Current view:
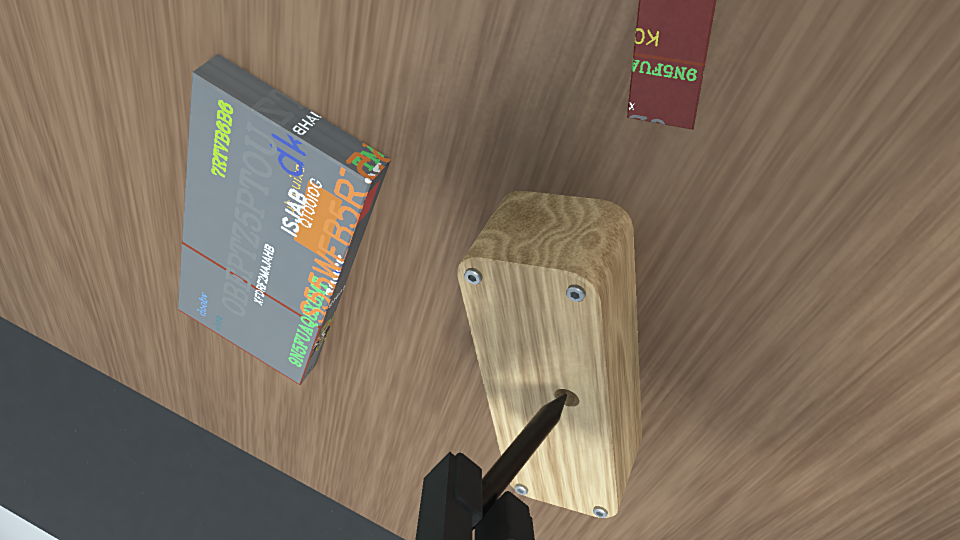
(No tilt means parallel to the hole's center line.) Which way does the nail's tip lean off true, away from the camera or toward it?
Away
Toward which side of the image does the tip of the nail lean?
Right
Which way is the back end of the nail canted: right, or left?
It's canted left.
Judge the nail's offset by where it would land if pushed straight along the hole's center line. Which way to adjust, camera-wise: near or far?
Far.
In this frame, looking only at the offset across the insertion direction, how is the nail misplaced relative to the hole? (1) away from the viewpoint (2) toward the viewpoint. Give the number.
2
